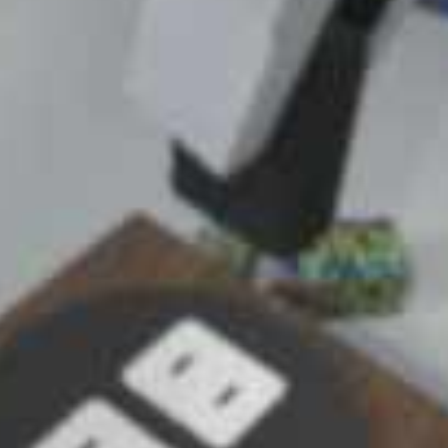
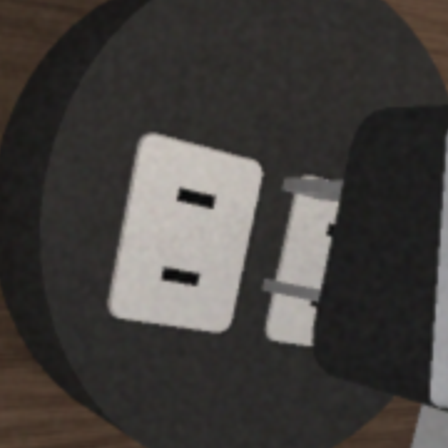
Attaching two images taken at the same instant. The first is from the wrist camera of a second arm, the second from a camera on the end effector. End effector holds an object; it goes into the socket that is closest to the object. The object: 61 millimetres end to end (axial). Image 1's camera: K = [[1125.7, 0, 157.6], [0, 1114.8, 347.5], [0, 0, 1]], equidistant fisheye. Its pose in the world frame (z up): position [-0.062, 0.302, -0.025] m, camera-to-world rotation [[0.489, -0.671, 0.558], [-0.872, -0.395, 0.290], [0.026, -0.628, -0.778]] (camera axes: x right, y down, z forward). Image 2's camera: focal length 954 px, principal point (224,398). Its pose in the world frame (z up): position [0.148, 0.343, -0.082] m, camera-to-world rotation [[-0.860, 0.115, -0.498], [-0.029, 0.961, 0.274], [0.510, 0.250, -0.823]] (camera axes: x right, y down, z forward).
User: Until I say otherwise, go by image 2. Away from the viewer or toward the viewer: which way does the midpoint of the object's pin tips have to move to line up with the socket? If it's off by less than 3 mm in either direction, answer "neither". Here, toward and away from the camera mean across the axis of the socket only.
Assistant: Away
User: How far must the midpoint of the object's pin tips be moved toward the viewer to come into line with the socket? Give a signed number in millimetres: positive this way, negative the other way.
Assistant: -4.9
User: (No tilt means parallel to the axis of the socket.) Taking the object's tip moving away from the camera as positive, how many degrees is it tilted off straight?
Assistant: -2°
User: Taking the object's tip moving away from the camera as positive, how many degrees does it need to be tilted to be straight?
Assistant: 2°
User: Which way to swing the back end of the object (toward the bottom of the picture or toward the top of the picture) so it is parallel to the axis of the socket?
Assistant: Down
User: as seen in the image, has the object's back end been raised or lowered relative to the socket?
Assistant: it's been raised.
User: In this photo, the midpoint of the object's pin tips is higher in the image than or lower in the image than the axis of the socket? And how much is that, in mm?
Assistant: 2.9 mm higher
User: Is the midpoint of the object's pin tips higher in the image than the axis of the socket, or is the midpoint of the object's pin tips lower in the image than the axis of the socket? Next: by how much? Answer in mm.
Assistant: 2.9 mm higher
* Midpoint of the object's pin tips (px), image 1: (242,265)
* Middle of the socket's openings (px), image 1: (204,380)
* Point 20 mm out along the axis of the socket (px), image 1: (210,320)
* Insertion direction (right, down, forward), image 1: [-0.03, 0.63, 0.78]
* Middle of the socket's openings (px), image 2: (188,237)
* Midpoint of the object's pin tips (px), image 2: (290,238)
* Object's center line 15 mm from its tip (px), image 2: (369,249)
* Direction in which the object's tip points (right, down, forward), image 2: [-0.55, -0.22, 0.81]
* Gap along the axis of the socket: 34.8 mm
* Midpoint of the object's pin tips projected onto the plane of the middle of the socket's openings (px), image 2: (165,214)
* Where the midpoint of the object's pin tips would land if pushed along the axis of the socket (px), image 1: (229,374)
